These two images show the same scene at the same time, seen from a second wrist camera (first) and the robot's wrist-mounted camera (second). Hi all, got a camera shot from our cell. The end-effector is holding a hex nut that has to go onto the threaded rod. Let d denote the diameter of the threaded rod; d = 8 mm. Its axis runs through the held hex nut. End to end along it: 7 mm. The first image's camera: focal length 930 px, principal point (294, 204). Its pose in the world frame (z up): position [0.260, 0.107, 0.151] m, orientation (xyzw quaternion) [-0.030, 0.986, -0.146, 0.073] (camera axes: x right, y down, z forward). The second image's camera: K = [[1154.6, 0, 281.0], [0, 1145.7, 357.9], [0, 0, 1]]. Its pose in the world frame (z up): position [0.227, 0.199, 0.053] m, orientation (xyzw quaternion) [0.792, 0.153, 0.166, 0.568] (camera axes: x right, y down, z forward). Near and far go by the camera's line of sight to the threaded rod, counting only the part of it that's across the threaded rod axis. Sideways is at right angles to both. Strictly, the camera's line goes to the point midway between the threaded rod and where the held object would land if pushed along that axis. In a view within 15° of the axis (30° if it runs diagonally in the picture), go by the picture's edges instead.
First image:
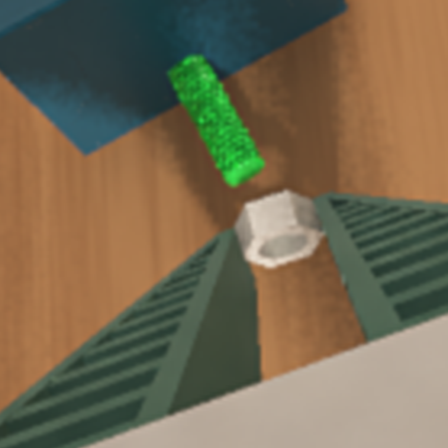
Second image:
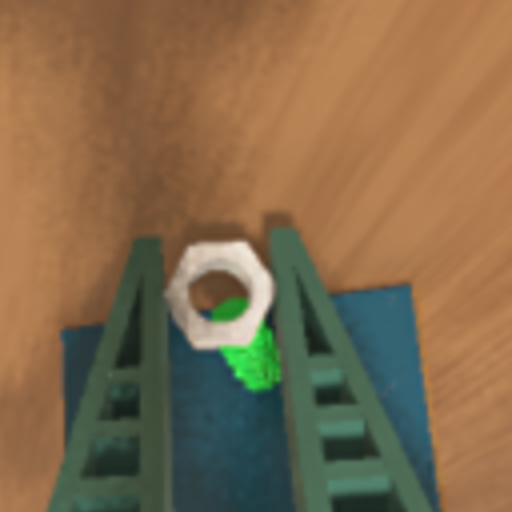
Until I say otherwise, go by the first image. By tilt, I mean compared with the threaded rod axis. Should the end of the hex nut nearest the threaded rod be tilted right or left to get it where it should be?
left
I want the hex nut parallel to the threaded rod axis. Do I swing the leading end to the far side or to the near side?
near side
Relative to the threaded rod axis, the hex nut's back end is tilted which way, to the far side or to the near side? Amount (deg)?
near side, 10°
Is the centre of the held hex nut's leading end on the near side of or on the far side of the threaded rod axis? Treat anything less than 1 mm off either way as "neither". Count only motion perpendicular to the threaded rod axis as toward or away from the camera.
neither
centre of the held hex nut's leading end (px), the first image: (274, 212)
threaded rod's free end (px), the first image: (246, 173)
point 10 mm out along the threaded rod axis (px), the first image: (272, 219)
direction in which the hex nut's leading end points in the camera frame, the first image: [-0.24, -0.84, 0.48]
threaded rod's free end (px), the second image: (236, 322)
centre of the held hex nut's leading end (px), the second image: (218, 300)
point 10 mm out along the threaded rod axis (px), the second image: (223, 299)
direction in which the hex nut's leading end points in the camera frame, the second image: [-0.10, 0.14, 0.99]
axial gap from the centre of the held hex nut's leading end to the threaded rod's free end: 9.0 mm
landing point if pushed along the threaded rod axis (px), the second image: (229, 321)
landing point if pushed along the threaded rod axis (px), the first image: (250, 171)
